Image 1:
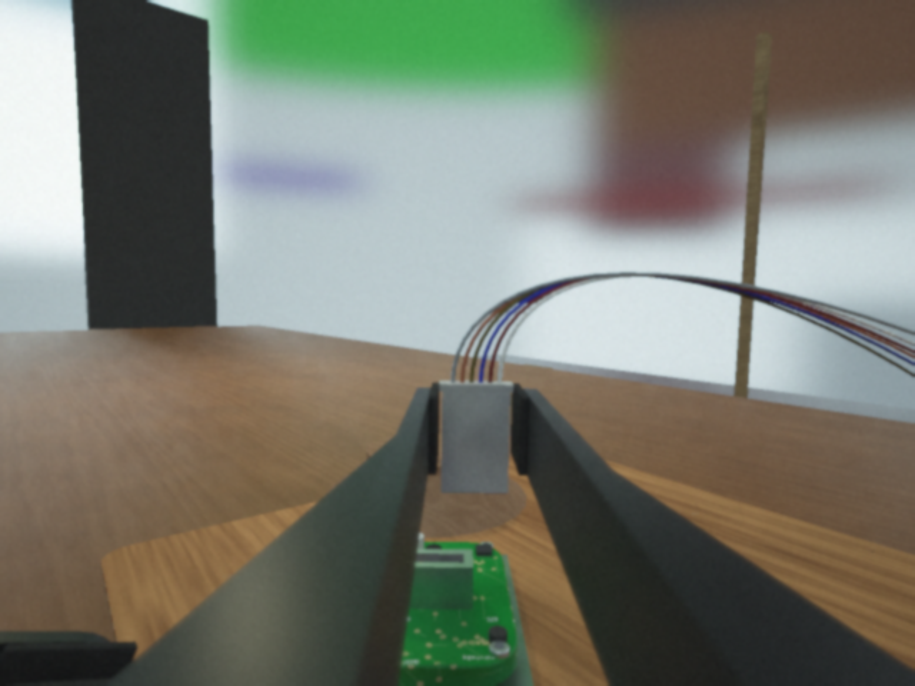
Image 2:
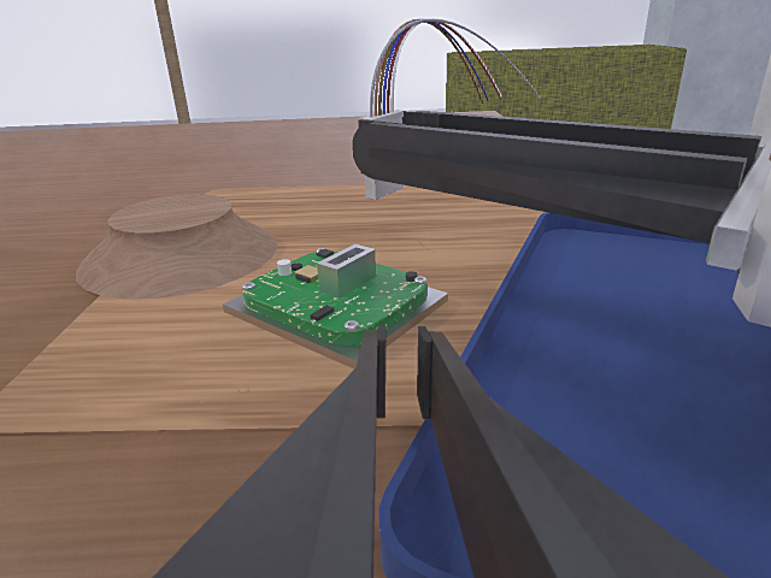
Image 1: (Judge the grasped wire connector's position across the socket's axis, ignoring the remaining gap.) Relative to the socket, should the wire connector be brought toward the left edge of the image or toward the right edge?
It should be brought toward the left edge.

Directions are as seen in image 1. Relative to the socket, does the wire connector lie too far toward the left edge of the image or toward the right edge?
It lies too far toward the right edge.

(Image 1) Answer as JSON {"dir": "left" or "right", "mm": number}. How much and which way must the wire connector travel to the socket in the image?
{"dir": "left", "mm": 11.5}

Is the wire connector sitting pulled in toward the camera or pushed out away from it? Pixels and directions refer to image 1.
Pulled in toward the camera, 12.2 mm.

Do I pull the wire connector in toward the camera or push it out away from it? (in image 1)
Push it out away from the camera, 12.2 mm.
